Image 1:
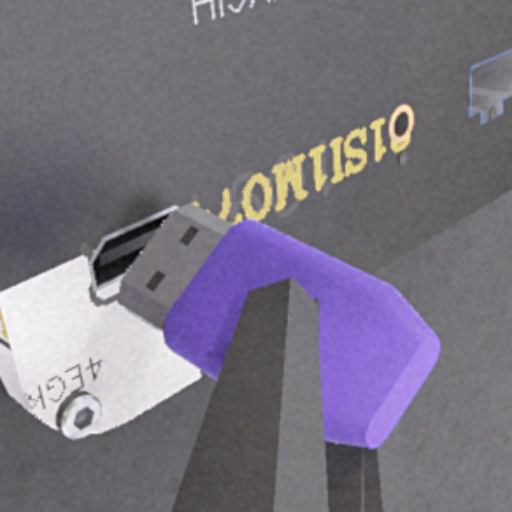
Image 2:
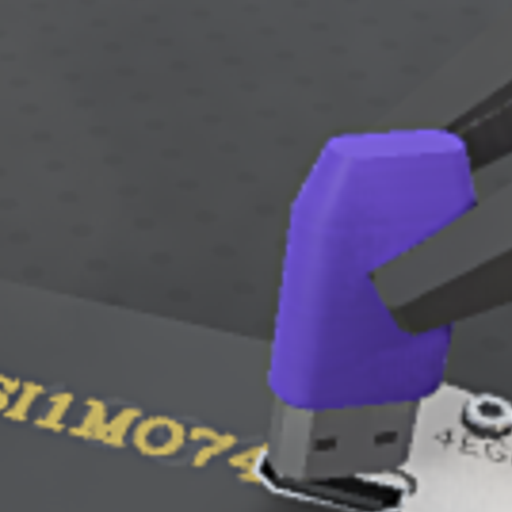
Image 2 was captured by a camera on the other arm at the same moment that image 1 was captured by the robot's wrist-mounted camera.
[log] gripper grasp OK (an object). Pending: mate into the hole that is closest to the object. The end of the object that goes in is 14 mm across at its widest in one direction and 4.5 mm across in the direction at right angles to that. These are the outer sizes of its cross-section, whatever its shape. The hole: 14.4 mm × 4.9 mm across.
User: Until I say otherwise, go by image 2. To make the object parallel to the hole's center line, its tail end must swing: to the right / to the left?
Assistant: Right

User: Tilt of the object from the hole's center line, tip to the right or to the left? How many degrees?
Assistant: 2.2° right

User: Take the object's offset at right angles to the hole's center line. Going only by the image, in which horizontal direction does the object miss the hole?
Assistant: Rightward

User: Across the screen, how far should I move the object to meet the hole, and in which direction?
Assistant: 0.7 mm to the left

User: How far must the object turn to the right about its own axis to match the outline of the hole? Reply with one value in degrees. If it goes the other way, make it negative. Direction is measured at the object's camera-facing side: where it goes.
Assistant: -34.0

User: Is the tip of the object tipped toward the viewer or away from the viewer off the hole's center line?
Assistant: Toward

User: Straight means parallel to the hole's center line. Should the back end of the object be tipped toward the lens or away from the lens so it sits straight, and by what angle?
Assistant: Toward the lens, 8.6°

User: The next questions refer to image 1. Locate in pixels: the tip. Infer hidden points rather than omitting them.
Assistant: [155, 253]

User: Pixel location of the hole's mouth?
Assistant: [143, 244]

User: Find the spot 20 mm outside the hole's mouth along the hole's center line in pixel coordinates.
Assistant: [266, 296]

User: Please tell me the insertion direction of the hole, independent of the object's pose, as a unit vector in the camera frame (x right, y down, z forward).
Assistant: [-0.69, -0.29, 0.67]

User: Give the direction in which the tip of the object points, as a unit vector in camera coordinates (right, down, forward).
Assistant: [-0.73, -0.39, 0.56]

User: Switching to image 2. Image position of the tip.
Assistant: [340, 465]

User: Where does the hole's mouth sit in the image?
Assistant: [328, 486]

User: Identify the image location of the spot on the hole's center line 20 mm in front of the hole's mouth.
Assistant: [362, 326]

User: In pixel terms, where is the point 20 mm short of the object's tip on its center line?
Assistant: [371, 284]

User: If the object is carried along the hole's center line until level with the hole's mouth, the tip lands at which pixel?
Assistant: [335, 488]

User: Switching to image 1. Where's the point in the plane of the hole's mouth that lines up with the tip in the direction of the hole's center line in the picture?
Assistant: [138, 246]

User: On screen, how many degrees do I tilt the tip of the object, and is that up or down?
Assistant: 4.4°, down

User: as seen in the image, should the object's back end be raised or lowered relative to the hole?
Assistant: it should be raised.
